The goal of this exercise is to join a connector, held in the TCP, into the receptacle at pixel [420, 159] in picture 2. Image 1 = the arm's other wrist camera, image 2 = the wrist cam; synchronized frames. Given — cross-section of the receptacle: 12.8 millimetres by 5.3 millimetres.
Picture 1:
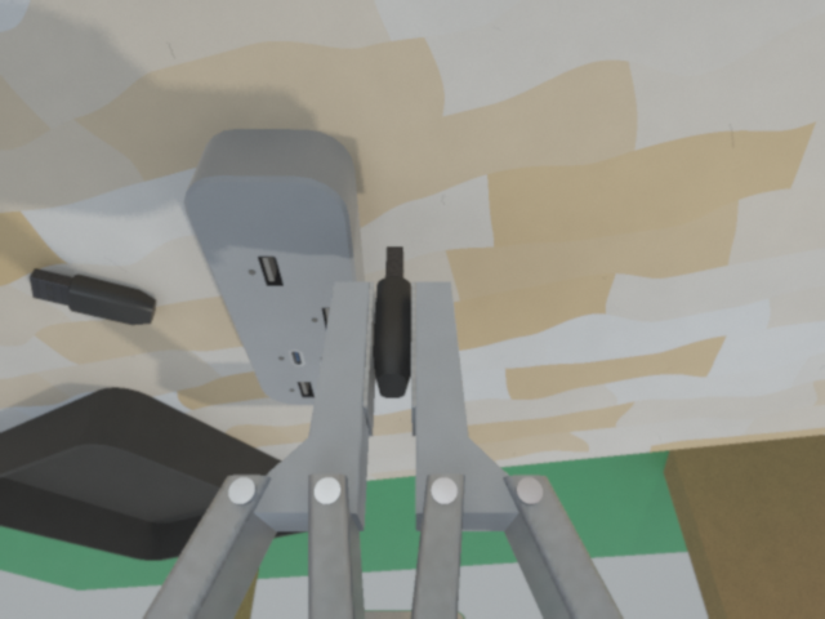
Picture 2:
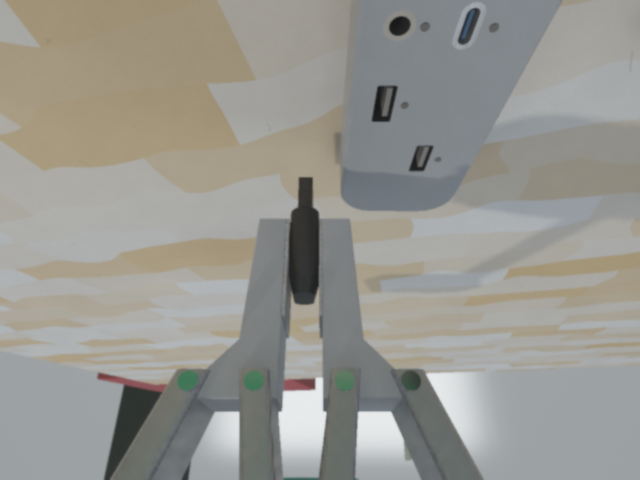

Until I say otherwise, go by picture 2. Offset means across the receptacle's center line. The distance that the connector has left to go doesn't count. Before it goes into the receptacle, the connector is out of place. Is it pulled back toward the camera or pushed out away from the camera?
Pushed out

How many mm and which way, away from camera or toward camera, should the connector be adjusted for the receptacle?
4.4 mm toward the camera.

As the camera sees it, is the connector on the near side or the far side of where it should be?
the far side

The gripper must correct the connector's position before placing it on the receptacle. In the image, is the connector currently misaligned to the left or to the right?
To the left

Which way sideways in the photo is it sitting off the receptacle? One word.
left

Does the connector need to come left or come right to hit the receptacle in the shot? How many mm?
Right, 37.0 mm
